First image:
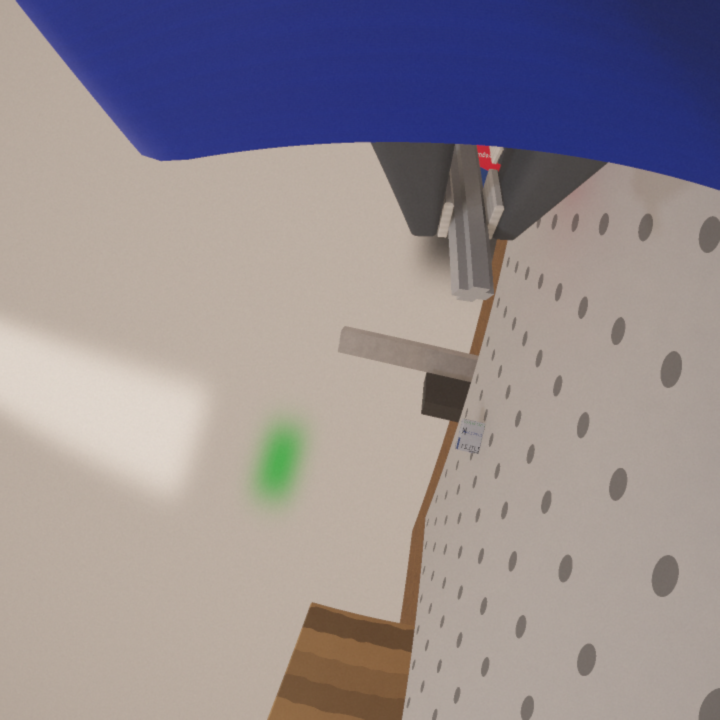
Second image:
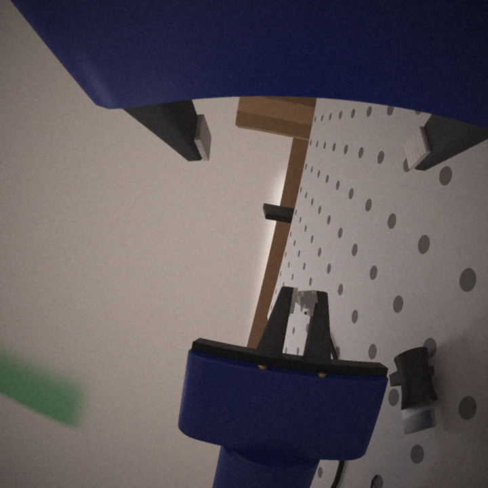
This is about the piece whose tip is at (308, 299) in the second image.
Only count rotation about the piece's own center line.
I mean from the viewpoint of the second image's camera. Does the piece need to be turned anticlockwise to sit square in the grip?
no

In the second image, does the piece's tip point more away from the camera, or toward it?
toward

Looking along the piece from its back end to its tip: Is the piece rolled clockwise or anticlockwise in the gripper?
clockwise

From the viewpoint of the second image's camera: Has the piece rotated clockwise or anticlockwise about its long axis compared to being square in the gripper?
anticlockwise

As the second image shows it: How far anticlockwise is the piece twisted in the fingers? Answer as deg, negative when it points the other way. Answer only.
16

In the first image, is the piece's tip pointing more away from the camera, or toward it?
away
